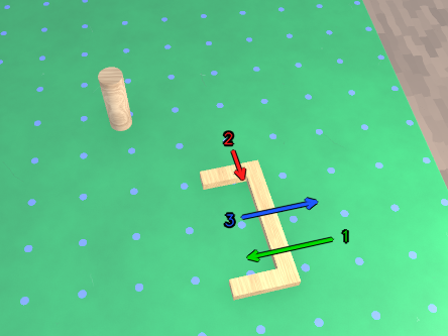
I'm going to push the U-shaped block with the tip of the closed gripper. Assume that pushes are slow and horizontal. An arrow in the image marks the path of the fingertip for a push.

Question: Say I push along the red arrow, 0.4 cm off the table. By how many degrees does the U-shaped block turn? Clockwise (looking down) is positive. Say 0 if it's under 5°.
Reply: 0
